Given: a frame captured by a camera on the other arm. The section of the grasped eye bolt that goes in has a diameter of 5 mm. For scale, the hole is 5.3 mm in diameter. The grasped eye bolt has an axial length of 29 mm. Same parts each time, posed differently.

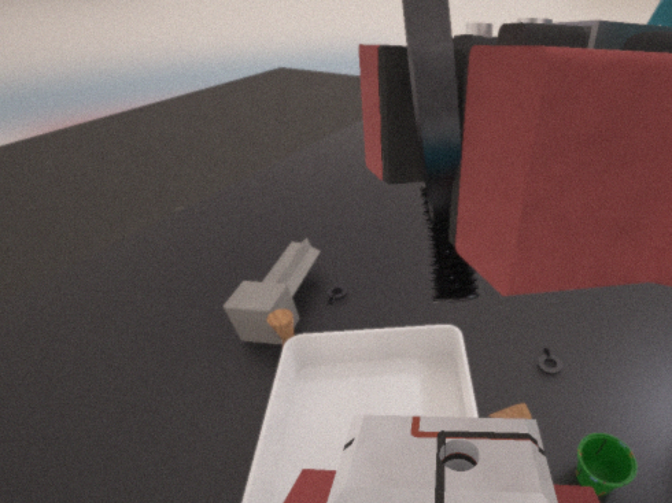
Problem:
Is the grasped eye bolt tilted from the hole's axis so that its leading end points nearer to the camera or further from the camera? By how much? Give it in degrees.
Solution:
nearer, 18°
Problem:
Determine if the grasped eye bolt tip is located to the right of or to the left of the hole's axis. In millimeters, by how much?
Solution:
left, 1.3 mm
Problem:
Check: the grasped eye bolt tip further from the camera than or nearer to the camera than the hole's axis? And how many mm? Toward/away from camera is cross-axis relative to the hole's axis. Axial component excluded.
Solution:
further, 0.7 mm

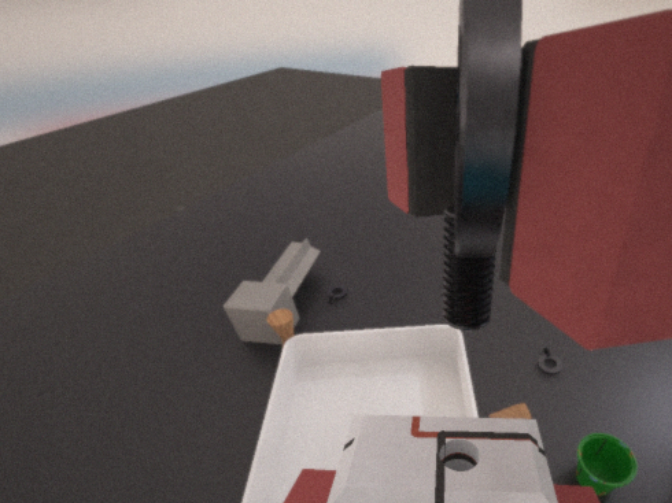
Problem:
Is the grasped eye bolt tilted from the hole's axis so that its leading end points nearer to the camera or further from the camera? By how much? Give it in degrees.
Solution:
0°
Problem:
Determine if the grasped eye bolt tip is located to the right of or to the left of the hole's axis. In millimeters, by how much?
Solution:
left, 0.1 mm
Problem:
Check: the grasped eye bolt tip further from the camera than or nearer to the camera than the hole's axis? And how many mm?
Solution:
0.0 mm

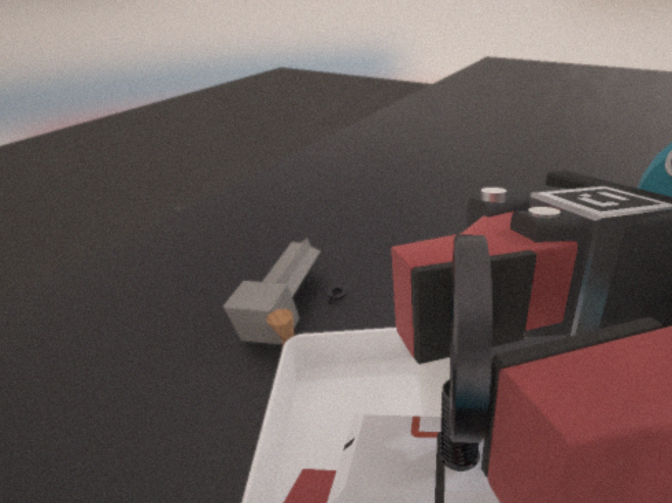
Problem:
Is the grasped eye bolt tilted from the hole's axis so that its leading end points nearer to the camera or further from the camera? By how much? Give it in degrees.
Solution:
0°
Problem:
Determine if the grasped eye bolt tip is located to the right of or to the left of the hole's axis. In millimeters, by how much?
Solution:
left, 0.1 mm
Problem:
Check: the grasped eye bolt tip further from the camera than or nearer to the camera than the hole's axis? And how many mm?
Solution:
0.0 mm

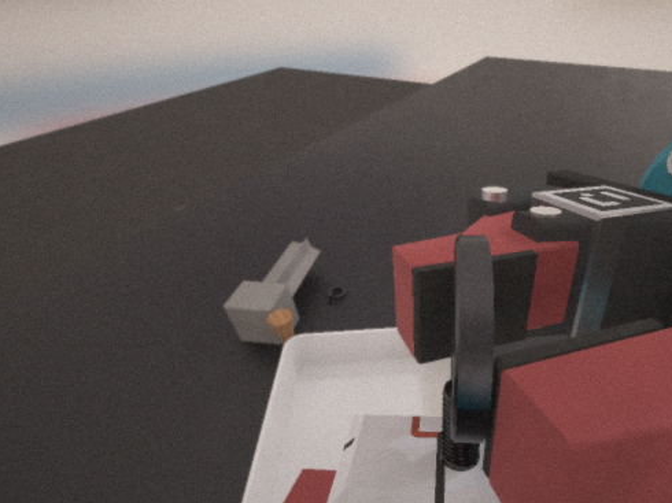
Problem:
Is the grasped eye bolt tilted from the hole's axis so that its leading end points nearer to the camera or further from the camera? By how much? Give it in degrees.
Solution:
0°
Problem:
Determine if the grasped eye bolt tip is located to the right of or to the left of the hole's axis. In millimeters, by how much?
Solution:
0.0 mm
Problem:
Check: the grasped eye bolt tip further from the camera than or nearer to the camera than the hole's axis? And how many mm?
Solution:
0.0 mm
